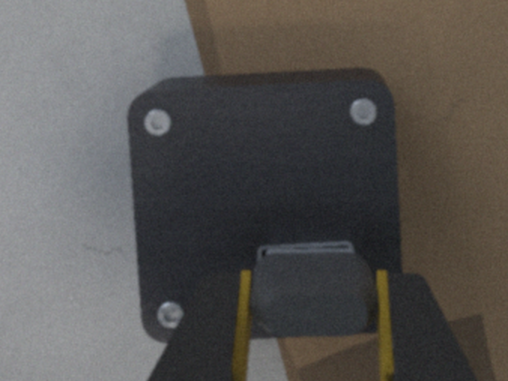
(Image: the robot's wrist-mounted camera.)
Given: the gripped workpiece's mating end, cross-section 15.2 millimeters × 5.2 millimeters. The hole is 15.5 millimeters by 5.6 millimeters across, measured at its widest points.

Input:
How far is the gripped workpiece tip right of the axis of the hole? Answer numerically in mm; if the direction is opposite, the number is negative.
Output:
+0.8
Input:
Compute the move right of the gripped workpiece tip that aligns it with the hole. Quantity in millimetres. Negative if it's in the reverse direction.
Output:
-0.8
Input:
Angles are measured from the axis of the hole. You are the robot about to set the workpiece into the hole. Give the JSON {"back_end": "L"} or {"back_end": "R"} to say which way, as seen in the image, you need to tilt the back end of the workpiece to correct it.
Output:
{"back_end": "L"}
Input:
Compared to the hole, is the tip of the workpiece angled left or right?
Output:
Left.
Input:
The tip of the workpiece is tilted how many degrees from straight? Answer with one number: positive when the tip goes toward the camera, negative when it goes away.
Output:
-3°
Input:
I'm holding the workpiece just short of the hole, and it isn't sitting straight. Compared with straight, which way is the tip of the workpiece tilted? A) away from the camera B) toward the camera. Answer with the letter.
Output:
A
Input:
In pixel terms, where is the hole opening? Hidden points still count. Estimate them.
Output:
(305, 262)
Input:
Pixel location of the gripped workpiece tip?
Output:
(310, 263)
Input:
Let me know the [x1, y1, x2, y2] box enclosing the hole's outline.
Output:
[261, 244, 350, 280]
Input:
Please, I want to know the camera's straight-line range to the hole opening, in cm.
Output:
18.2 cm
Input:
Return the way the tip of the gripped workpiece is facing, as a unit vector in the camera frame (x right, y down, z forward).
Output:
[-0.04, -0.04, 1.00]
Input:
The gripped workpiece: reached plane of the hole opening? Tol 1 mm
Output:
yes
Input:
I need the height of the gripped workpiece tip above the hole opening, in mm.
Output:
0.6 mm
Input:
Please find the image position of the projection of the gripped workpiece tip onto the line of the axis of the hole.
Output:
(305, 263)
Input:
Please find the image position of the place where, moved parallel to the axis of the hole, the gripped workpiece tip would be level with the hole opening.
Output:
(310, 262)
